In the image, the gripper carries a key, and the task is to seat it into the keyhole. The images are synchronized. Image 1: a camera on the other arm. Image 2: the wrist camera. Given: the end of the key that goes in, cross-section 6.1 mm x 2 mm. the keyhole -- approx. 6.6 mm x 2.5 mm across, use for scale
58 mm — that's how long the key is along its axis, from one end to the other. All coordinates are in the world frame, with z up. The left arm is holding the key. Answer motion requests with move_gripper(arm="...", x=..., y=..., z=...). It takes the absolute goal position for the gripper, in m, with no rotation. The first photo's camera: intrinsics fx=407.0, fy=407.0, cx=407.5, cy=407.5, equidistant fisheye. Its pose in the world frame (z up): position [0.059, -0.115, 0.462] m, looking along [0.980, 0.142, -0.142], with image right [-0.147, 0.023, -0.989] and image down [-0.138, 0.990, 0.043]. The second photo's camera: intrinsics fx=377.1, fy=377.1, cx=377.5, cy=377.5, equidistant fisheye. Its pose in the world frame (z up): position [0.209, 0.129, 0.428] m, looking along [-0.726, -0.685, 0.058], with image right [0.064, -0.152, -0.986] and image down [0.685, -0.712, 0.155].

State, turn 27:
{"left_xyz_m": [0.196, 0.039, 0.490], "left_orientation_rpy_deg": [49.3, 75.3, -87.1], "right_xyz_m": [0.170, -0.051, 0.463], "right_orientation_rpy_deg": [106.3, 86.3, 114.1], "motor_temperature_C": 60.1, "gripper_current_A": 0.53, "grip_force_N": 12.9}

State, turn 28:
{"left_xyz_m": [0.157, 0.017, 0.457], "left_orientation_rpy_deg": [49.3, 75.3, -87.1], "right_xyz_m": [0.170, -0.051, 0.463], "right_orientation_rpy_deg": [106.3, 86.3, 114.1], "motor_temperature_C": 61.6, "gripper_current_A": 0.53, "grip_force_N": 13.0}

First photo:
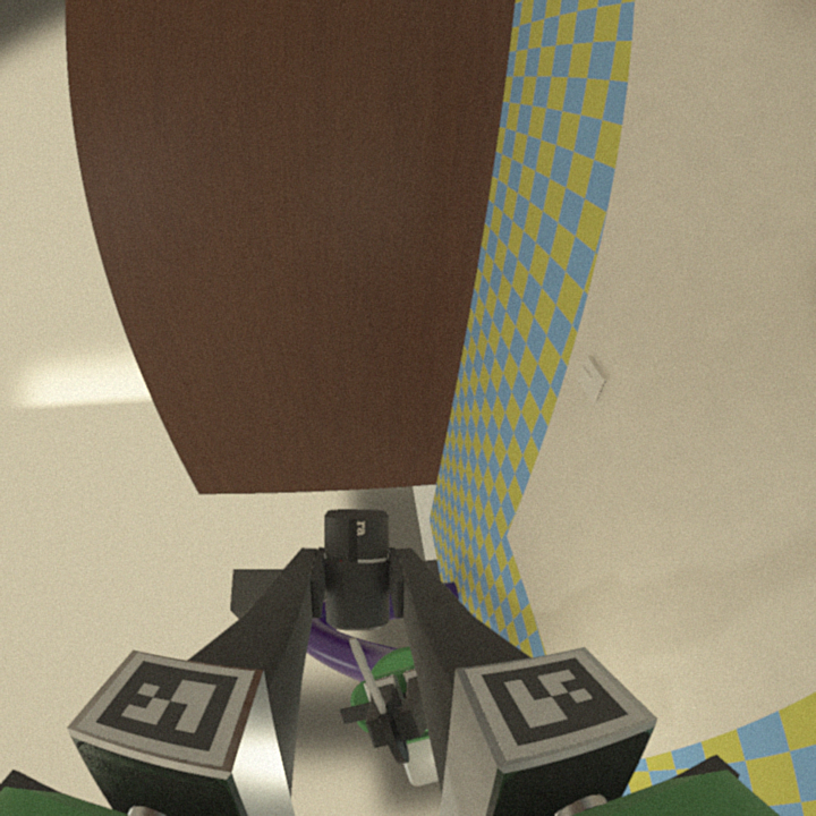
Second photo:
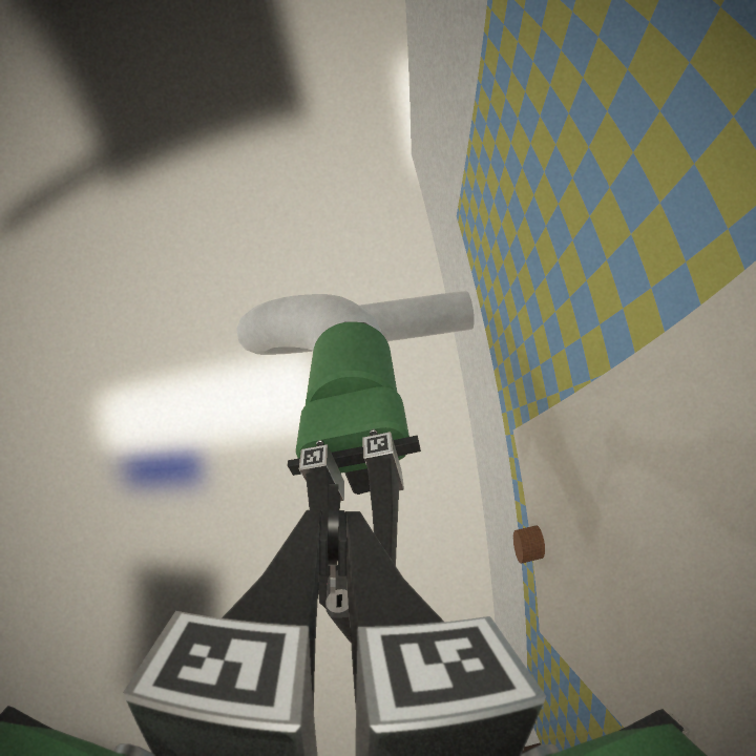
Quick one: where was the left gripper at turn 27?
[0.196, 0.039, 0.490]
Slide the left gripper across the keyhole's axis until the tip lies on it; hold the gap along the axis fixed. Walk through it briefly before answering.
Now at [0.157, 0.017, 0.457]
Move by [-0.002, -0.001, 0.001]
x: 0.157 - 0.002 = 0.155
y: 0.017 - 0.001 = 0.016
z: 0.457 + 0.001 = 0.458
So: move_gripper(arm="left", x=0.155, y=0.016, z=0.458)
